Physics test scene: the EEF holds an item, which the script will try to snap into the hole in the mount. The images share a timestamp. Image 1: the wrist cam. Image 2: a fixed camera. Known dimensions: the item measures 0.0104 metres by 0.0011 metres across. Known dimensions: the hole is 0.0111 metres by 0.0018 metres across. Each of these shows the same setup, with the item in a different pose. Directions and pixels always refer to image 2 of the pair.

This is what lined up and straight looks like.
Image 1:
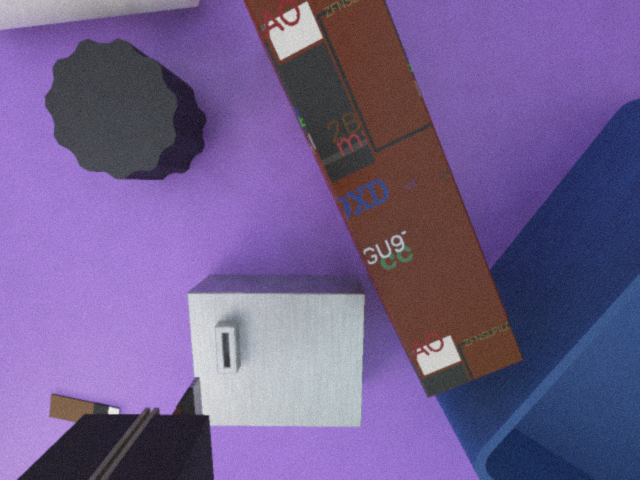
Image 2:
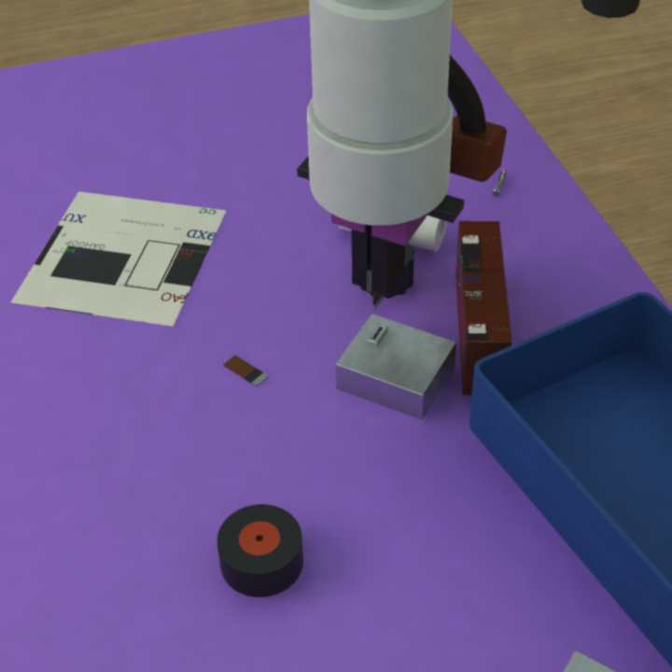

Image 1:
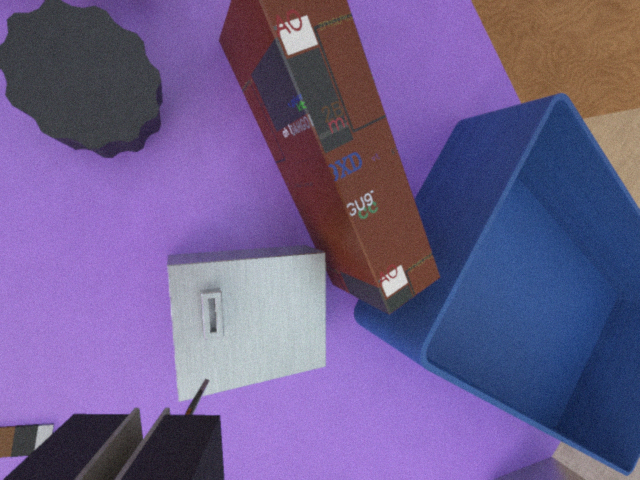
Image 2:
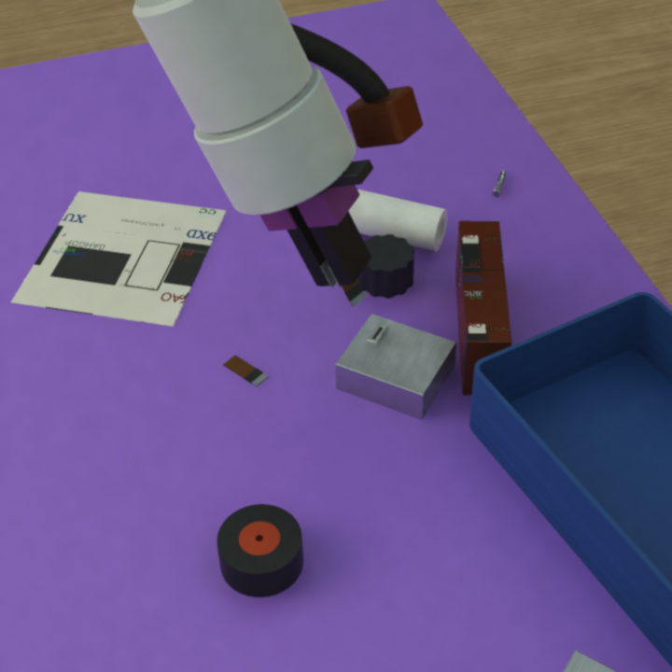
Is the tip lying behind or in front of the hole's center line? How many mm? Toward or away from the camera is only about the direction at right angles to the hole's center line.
5.0 mm in front
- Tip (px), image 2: (359,301)
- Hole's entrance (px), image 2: (377,332)
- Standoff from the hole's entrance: 28.8 mm
